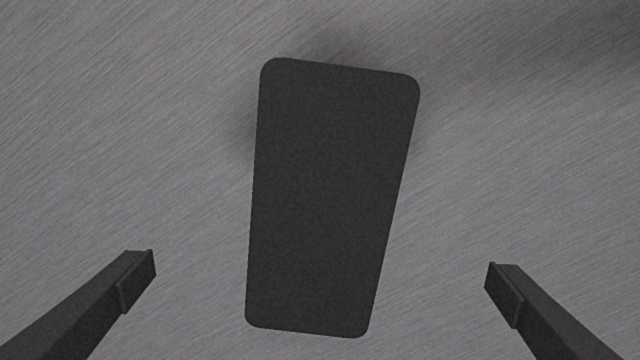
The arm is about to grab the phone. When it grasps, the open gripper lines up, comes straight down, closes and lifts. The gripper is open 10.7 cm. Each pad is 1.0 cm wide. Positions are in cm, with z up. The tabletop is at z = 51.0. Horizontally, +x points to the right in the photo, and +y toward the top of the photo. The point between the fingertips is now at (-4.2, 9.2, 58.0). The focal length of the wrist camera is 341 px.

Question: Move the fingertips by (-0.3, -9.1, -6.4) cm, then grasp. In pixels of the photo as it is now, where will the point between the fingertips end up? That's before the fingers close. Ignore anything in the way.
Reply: (317, 336)

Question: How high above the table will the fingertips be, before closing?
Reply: 0.6 cm

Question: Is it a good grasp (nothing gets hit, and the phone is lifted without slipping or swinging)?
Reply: No.

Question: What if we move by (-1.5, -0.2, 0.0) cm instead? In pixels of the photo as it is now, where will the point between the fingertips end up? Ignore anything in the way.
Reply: (272, 271)

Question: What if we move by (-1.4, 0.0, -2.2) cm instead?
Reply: (283, 234)

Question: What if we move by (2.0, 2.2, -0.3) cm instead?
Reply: (383, 203)
